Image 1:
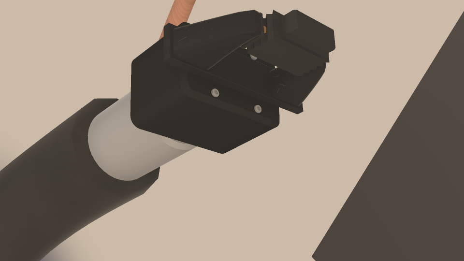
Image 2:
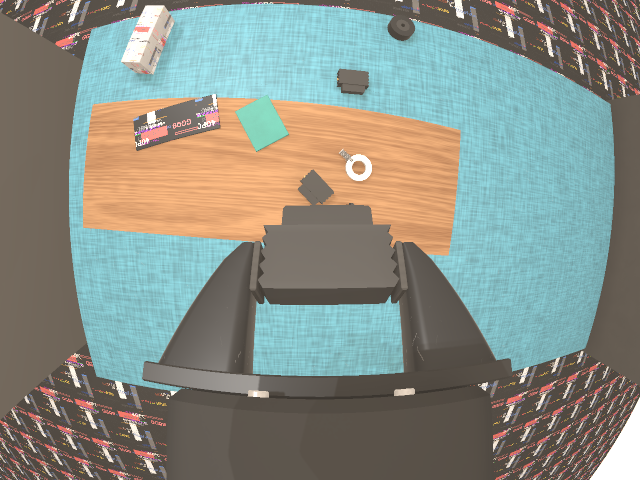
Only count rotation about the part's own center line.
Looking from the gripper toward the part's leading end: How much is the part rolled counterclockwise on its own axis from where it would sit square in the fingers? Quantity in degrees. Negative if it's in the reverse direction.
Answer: 0
